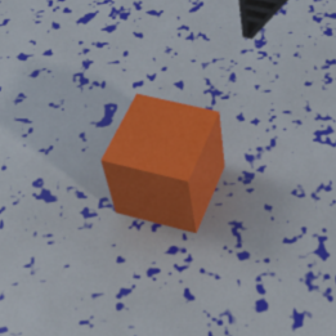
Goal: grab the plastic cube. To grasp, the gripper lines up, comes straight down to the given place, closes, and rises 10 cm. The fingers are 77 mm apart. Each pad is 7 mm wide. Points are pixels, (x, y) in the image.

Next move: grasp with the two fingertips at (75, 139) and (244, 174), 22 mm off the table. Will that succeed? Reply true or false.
true
